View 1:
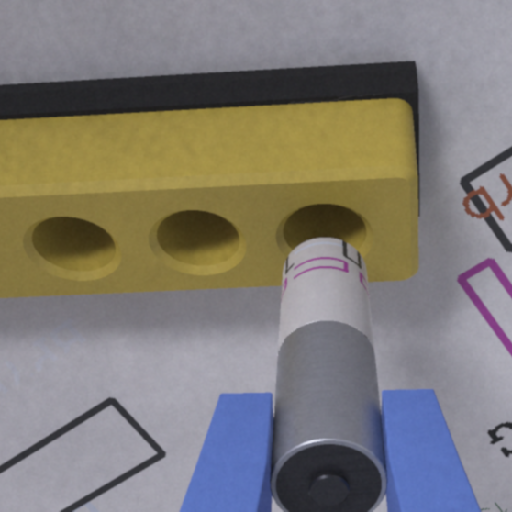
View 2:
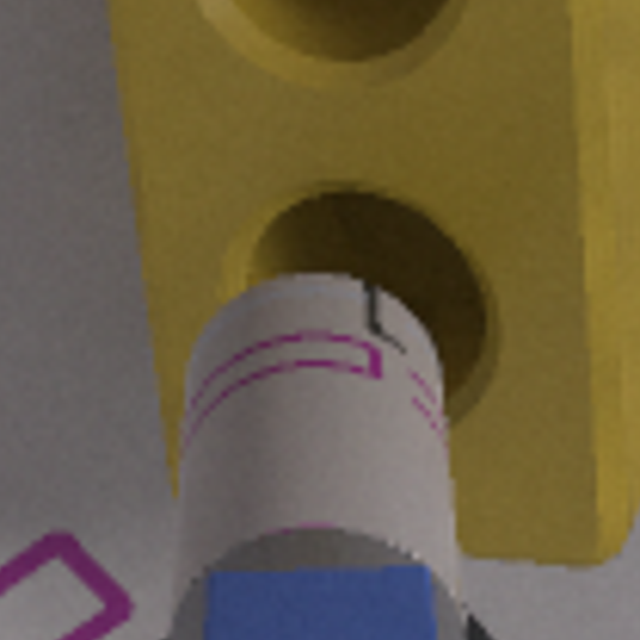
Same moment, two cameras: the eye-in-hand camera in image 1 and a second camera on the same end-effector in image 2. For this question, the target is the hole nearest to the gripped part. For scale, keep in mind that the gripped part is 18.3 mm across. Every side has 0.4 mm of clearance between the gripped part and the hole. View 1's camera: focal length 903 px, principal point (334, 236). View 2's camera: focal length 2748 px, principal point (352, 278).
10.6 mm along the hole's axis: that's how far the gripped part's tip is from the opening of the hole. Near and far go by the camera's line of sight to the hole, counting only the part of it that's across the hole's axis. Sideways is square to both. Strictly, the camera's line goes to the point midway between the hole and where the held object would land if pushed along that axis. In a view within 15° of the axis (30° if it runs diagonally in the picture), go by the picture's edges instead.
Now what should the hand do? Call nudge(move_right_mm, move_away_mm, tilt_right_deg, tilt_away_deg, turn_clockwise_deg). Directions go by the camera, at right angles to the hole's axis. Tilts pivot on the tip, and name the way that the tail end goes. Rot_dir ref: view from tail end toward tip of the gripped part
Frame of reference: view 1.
nudge(-0.1, 0.1, -1, 19, 0)
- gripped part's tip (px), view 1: (324, 273)
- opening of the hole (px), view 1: (324, 237)
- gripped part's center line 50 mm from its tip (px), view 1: (327, 422)
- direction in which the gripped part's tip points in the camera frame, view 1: [-0.02, -0.47, 0.88]
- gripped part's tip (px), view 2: (313, 384)
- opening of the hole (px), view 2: (358, 316)
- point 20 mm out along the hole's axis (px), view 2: (267, 446)
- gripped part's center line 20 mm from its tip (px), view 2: (315, 540)
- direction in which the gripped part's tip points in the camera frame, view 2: [-0.02, -0.47, 0.88]
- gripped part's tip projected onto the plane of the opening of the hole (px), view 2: (359, 318)
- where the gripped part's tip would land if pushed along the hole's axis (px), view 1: (325, 237)

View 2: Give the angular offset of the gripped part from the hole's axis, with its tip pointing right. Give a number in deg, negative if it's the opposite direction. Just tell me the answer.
-17
